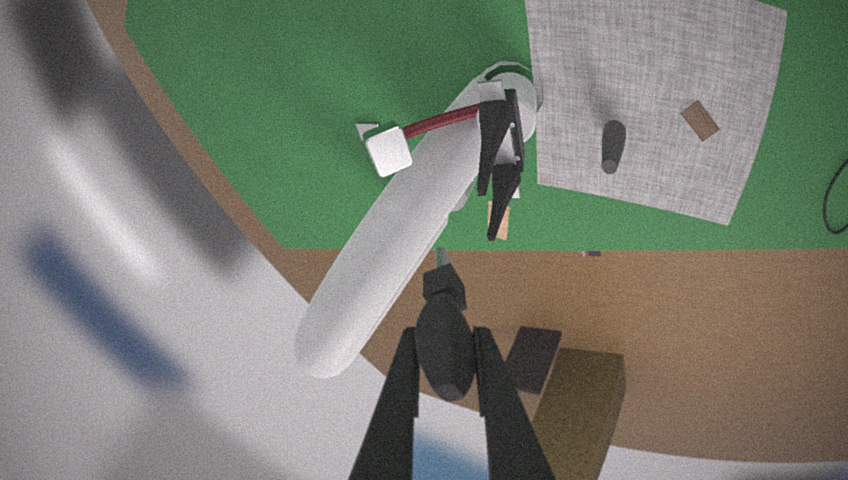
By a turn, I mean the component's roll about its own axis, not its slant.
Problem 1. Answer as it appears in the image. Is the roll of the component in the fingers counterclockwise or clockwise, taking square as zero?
Counterclockwise

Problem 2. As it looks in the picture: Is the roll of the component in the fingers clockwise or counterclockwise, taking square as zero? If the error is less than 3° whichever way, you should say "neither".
Counterclockwise

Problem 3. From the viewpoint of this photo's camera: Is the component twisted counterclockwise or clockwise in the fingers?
Counterclockwise
